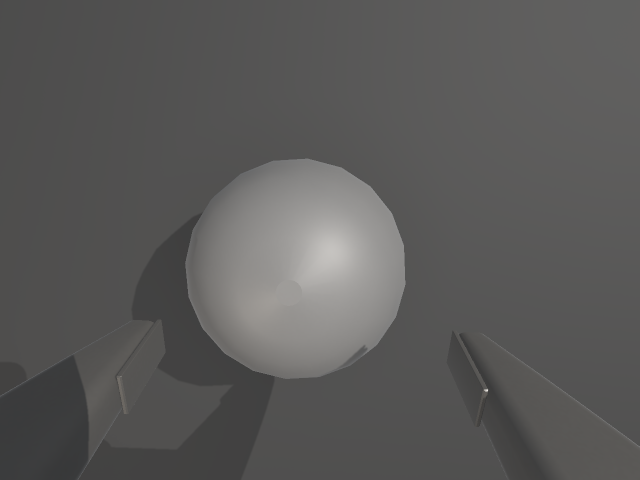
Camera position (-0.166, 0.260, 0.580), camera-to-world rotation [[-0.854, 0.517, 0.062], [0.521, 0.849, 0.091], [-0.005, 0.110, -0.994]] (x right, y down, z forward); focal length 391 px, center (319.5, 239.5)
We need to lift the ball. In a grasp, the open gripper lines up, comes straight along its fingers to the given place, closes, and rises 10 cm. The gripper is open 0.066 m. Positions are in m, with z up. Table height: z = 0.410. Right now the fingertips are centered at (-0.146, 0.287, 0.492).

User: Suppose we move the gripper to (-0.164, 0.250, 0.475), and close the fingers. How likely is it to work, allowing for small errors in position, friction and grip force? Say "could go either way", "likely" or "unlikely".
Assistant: unlikely

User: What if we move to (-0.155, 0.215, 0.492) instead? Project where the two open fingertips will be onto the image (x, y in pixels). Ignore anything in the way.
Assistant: (11, 35) and (320, 46)
